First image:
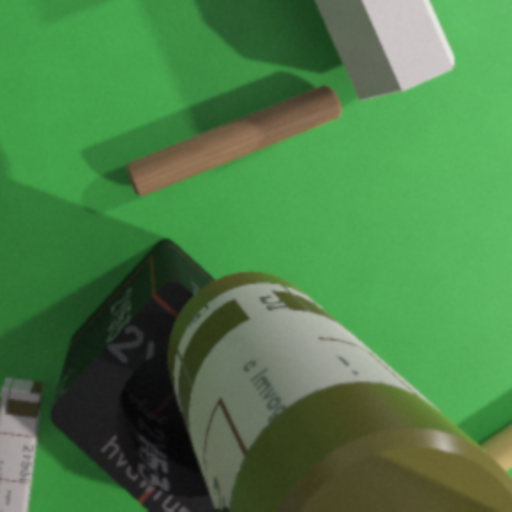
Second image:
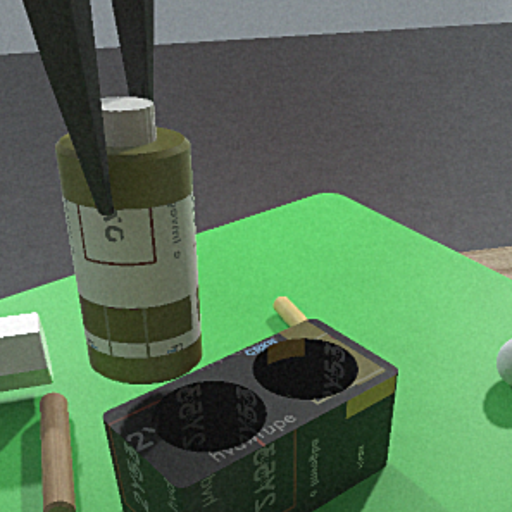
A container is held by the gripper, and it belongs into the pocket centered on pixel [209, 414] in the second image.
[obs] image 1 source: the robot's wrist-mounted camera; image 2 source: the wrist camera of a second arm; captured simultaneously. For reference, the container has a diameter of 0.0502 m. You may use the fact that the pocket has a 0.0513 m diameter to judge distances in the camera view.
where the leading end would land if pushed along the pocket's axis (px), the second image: [151, 388]
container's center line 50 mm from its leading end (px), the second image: [134, 249]
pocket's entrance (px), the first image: [191, 421]
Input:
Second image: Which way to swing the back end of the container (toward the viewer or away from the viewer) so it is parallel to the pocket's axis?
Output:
toward
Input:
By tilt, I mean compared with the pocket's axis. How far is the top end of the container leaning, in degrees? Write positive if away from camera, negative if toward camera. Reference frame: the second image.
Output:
+6.3°
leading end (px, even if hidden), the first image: [246, 350]
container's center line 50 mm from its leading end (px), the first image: [308, 441]
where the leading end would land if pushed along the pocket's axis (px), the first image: [238, 329]
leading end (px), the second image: [146, 359]
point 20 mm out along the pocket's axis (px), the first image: [196, 457]
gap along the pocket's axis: 16.1 mm
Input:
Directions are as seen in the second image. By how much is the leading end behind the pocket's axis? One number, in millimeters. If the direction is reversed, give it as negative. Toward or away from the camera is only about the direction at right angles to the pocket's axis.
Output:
24.4
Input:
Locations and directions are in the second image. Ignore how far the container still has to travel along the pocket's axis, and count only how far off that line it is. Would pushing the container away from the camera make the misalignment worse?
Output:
Yes
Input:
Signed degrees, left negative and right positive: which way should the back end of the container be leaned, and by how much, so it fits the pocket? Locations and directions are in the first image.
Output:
-6.5°
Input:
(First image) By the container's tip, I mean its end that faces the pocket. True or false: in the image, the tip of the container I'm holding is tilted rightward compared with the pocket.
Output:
False
